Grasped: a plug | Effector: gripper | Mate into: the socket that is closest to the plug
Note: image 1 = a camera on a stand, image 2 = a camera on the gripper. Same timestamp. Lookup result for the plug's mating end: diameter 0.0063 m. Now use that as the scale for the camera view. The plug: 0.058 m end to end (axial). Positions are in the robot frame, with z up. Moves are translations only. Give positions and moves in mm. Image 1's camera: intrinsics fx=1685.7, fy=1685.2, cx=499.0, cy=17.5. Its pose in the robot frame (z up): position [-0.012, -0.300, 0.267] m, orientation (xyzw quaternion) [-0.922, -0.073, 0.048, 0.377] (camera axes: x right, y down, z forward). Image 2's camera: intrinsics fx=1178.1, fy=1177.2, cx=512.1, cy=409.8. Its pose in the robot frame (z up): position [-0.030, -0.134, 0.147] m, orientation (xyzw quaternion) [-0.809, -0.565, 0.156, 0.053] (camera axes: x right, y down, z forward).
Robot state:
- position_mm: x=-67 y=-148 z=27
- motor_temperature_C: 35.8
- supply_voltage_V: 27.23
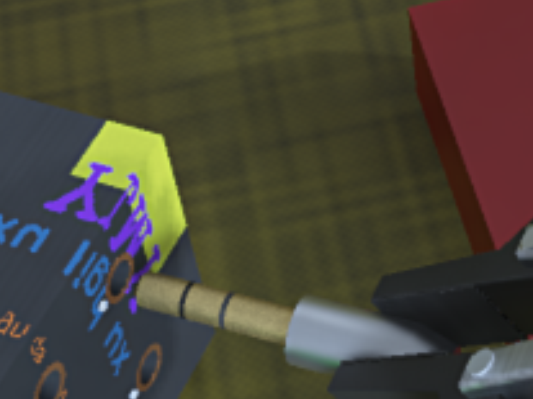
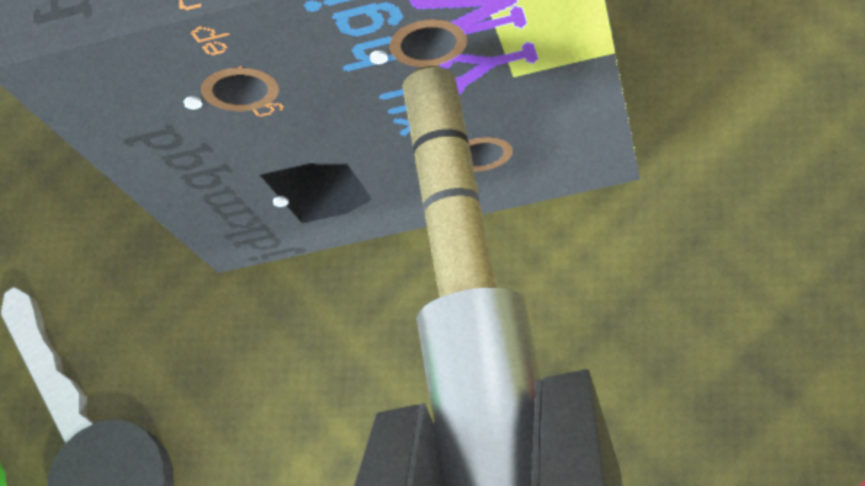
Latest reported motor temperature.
35.8 C
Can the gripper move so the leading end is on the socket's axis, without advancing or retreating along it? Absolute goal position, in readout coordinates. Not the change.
x=-67 y=-147 z=27
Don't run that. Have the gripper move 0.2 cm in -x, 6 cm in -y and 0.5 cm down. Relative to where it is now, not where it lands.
x=-2 y=-60 z=-5
